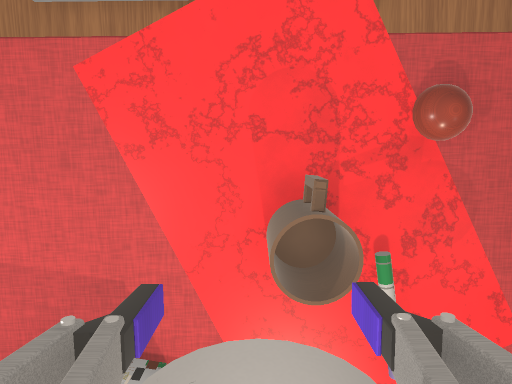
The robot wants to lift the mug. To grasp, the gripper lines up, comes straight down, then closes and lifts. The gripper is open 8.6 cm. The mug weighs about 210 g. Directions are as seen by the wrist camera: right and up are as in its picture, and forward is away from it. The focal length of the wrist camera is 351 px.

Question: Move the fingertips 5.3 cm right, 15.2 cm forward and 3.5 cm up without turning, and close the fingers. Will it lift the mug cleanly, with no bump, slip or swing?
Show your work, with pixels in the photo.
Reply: Open fingertips: [268, 207] and [364, 206]
Their height above the table: 6.1 cm
Way in: clear.
The fingers overlap it by 2.8 cm from their tips.
Width at the pads: 2.2 cm
Once gripped, the pads press on it head-on.
Weight: about 210 g
Center of mass: [308, 238], 3.1 cm horizontally from the middle of where it's gripped
The pads can hold that.
Answer: Yes.
